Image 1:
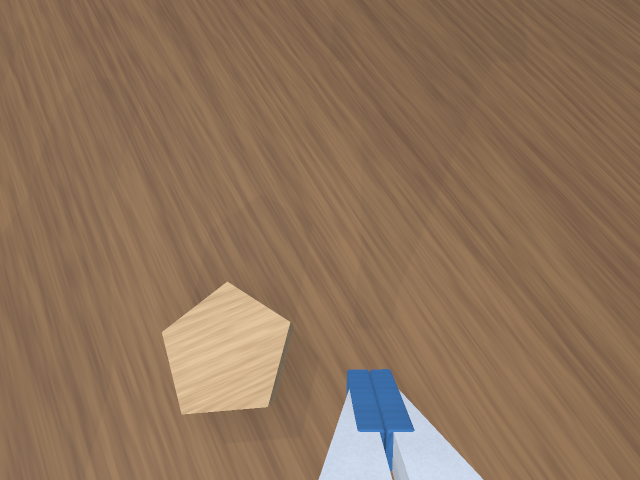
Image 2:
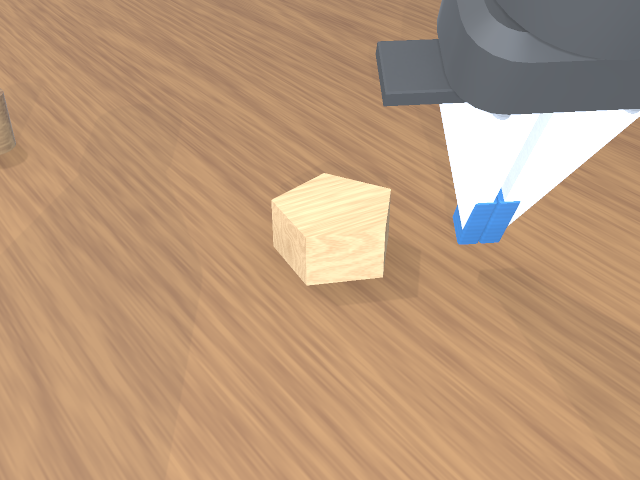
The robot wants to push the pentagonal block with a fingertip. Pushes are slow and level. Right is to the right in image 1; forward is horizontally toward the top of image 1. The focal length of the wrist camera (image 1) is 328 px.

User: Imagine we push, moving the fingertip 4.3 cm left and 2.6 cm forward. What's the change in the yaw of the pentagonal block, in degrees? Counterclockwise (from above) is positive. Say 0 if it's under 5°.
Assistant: 24

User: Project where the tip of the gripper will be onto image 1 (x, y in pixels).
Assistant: (254, 311)

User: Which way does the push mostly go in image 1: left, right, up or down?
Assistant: left

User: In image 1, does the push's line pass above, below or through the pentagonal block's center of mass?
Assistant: Above it
